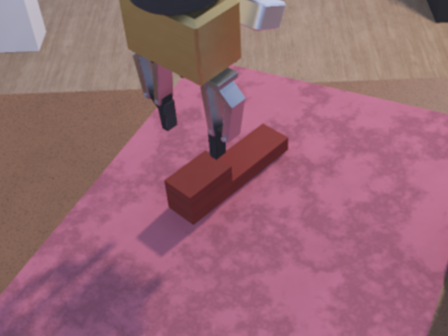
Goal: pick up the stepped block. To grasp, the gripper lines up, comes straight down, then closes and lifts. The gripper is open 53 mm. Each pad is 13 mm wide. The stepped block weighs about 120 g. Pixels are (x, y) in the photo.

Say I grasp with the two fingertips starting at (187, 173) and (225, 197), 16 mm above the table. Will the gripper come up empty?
No.
